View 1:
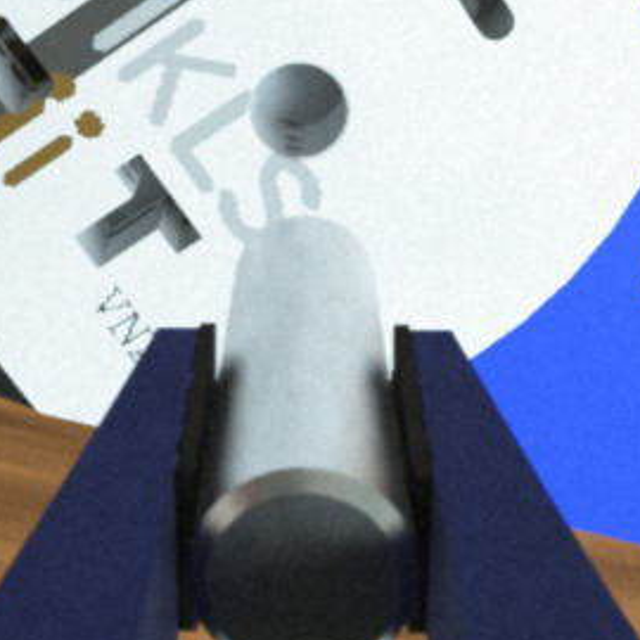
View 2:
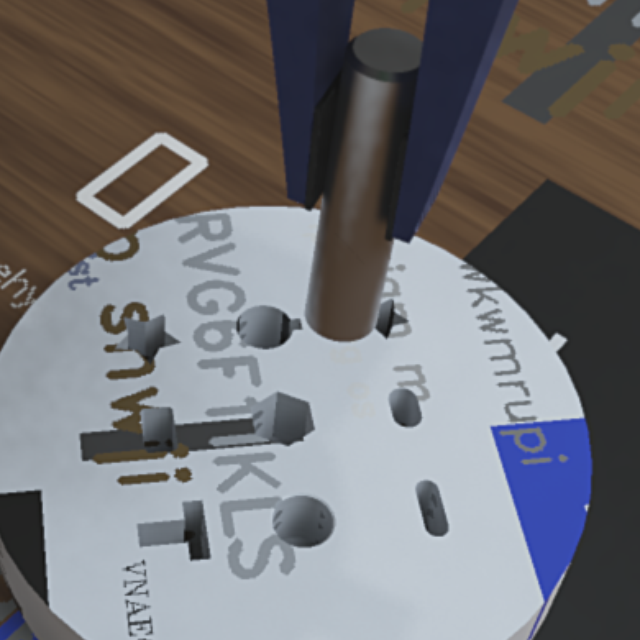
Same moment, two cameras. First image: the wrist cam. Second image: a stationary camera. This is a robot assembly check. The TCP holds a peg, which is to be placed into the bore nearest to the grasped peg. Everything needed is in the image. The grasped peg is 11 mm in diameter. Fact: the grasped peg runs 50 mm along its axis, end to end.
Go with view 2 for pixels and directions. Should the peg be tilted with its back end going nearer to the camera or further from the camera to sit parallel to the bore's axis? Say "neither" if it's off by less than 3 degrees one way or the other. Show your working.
Tip at x=339, y=319
30 mm back along its center line: x=367, y=168
If it were straight, that would be at x=361, y=177
The difference has a component of 9.6 px further from the camera
At about 5.14 px/mm, that's 9.6 / 5.14 = 1.9 mm
Its back end leans asin(1.9 / 30) = 4° that way, so its tip points nearer to the camera
Answer: nearer
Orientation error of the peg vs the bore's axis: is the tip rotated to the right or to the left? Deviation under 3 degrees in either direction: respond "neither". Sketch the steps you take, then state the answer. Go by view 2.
Tip at x=339, y=319
30 mm back along its center line: x=367, y=168
If it were straight, that would be at x=361, y=177
The difference has a component of 4.8 px to the right
At about 7.42 px/mm, that's 4.8 / 7.42 = 0.6 mm
Its back end leans asin(0.6 / 30) = 1° that way, so its tip points to the left
Answer: neither
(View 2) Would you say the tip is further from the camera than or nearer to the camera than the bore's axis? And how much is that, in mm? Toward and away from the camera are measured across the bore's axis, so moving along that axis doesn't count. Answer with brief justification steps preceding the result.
View 2: tip at x=339, y=319, bore at x=302, y=520
View 1: tip at x=304, y=280, bore at x=297, y=111
Let g be the gap along the axis, d the offset away from view 2's camera, and s the offset to the right in view 2
s ≈ 1.1 mm
In view 2 it looks 31.0 mm out along the axis: 0.53 g + 0.85 d = 31.0
In view 1 it looks 13.2 mm out along the axis: 0.24 g - 0.92 d - 0.32 s = 13.2
Solving: g = 57.9 mm, d = 0.4 mm
Answer: further, 0.4 mm
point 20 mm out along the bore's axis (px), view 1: x=296, y=159
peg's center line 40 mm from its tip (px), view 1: x=303, y=497
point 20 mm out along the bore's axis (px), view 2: x=311, y=459
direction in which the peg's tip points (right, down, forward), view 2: [-0.02, 0.65, 0.76]
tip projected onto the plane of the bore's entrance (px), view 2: x=309, y=518
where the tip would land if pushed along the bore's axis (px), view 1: x=305, y=104
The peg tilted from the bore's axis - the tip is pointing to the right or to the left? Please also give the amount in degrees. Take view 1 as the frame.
0 degrees
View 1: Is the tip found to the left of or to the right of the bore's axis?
right
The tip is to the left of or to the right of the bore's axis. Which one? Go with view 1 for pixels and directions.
right
